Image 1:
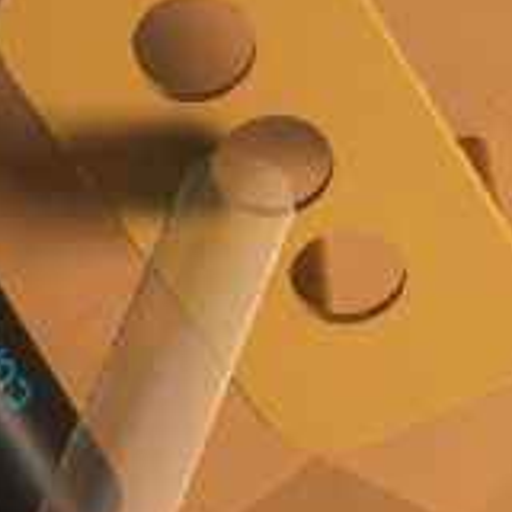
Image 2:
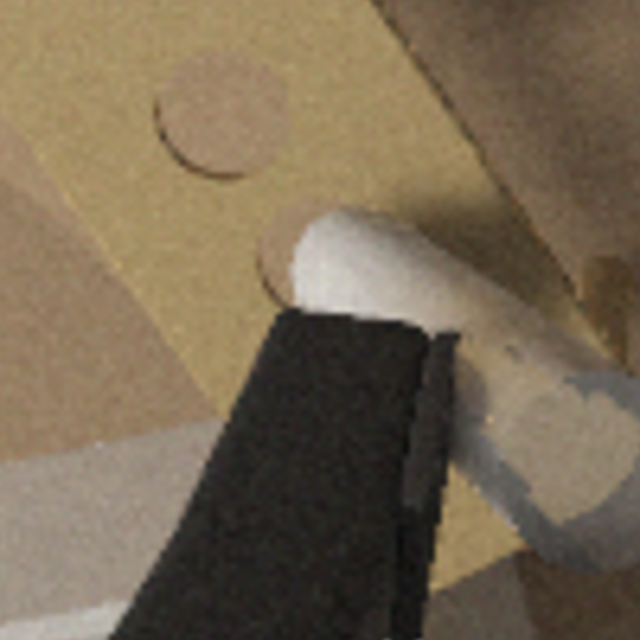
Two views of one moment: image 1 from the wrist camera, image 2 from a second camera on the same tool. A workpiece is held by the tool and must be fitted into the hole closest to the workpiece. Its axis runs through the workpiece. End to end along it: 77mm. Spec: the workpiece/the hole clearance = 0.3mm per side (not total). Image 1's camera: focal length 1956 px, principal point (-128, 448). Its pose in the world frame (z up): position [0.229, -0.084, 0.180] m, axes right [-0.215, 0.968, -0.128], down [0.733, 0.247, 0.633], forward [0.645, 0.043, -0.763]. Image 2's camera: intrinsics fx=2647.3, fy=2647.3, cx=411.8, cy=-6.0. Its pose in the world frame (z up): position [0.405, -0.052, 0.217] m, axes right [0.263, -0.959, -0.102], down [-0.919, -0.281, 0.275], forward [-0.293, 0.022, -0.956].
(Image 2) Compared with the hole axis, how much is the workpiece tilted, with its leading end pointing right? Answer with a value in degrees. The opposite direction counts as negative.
-11

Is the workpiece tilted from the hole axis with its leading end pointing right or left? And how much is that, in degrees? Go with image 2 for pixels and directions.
11° left

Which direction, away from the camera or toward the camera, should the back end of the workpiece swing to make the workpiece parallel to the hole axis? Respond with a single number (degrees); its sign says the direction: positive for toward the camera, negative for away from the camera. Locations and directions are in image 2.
-19

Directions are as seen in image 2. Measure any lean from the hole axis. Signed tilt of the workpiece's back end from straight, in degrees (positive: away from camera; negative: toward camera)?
-19°

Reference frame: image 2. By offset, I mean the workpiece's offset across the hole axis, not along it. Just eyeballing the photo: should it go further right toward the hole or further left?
It should go further left.

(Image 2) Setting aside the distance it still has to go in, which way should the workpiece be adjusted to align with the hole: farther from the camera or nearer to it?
Farther

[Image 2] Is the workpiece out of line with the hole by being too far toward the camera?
Yes

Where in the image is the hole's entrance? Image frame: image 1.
(273, 167)

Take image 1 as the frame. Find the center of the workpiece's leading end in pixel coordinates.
(242, 187)

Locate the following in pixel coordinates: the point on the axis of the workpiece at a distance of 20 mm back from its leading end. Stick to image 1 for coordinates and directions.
(177, 344)

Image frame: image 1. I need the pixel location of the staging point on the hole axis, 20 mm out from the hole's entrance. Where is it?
(279, 288)

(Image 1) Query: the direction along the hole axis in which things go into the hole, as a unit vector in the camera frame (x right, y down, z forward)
[0.13, -0.63, 0.76]

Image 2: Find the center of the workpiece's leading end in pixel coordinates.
(354, 270)

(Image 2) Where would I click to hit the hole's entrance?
(324, 261)

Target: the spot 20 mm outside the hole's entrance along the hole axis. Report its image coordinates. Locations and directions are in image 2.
(288, 362)

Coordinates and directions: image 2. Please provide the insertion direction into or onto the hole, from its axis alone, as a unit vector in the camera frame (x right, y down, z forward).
[0.10, -0.28, 0.96]

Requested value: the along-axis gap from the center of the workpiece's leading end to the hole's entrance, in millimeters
2.9

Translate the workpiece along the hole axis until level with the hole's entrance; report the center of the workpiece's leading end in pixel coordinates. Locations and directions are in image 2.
(358, 256)

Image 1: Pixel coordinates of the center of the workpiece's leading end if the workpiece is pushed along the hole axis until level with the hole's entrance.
(242, 171)
